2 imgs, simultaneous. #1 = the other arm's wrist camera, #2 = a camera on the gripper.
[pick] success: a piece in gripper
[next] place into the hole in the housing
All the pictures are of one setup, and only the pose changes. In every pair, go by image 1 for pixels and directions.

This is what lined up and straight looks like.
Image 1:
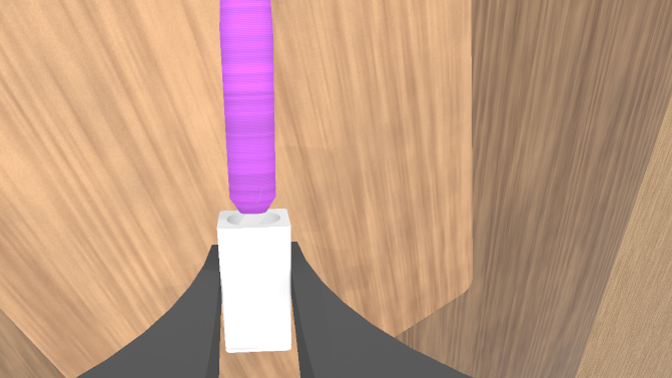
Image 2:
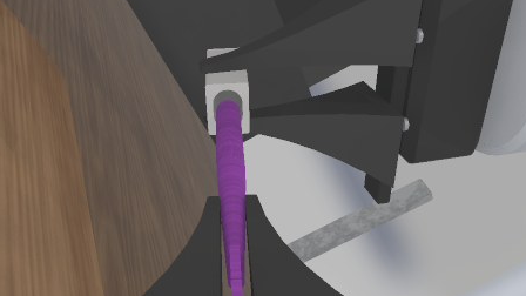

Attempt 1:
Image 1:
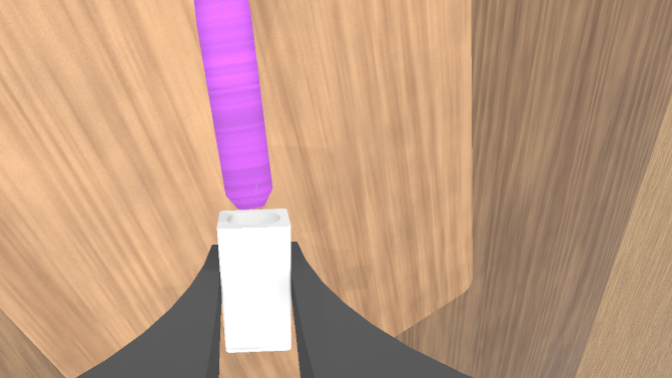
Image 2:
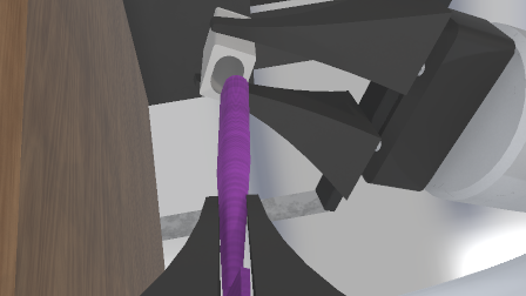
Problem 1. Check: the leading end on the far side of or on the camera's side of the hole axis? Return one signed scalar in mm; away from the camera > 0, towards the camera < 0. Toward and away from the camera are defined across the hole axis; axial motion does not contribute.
-2.6
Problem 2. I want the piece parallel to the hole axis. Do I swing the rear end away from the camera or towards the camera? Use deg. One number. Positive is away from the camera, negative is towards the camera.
+1
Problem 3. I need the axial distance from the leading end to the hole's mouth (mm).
4.3 mm

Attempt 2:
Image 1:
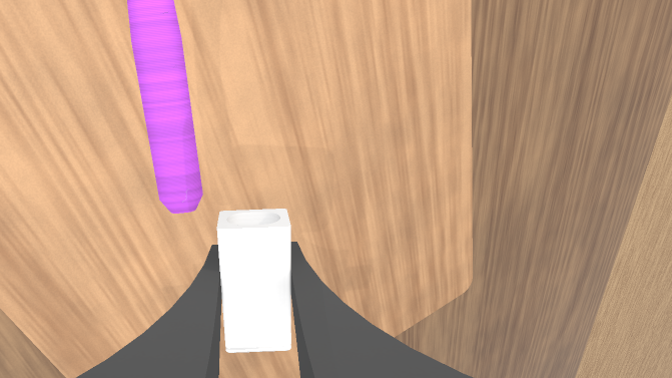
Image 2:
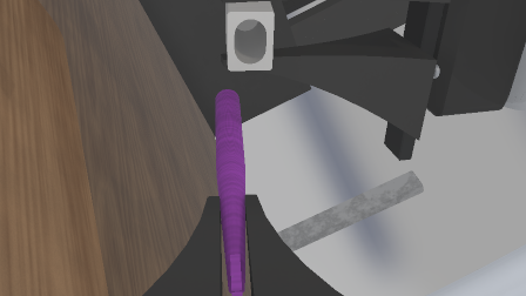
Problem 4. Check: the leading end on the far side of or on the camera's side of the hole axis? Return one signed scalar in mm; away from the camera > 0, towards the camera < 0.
+9.1
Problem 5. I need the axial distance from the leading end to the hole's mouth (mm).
0.5 mm
